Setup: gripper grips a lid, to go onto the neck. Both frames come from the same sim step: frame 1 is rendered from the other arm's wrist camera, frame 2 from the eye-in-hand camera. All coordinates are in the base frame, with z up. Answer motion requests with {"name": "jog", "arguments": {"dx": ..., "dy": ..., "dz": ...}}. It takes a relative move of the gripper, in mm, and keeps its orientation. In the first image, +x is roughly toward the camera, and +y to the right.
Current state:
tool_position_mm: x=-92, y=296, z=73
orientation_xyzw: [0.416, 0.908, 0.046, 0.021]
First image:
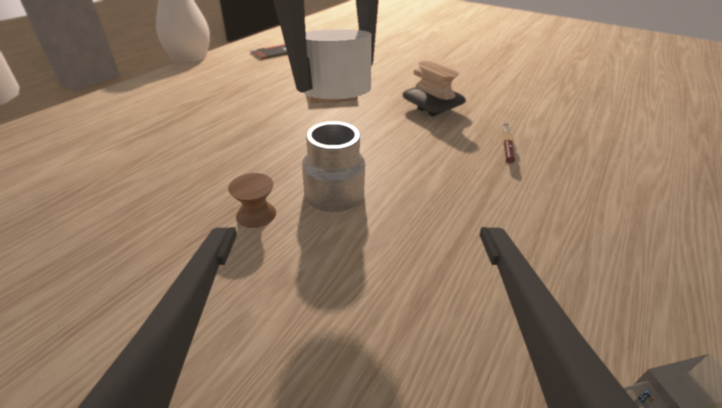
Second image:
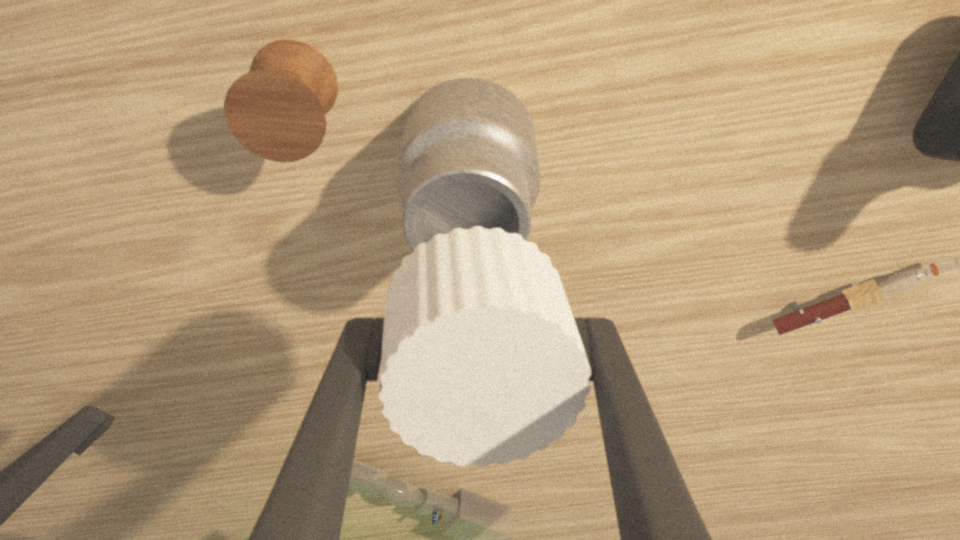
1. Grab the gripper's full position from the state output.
x=-92, y=296, z=73
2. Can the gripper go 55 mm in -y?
{"name": "jog", "arguments": {"dx": 0, "dy": -55, "dz": 0}}
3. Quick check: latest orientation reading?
[0.416, 0.908, 0.046, 0.021]
